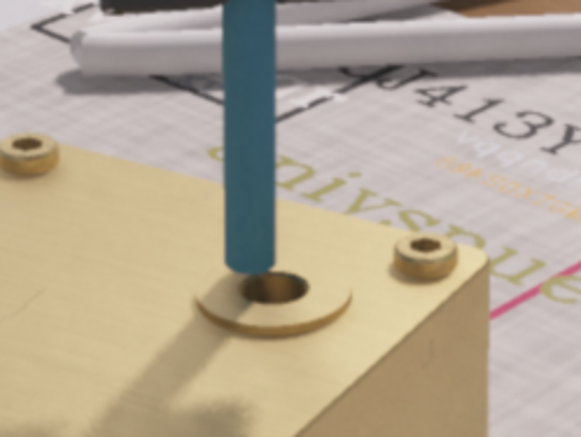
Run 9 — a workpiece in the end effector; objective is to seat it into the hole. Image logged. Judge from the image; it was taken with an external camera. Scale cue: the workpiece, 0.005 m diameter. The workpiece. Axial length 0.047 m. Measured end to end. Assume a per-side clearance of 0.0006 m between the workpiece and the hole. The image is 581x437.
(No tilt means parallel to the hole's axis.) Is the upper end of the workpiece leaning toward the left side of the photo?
No
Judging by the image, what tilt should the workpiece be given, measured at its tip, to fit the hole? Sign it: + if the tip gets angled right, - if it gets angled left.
2°
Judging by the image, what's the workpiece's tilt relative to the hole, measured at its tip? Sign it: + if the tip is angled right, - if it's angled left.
-2°
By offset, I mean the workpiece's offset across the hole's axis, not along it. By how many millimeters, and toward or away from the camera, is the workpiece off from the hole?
2.6 mm away from the camera.
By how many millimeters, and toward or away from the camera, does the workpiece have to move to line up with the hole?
2.6 mm toward the camera.
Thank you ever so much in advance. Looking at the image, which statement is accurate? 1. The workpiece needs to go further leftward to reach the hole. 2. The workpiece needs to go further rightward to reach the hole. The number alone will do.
2
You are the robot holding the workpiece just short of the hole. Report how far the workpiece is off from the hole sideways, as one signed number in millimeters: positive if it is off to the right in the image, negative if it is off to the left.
-2.2 mm
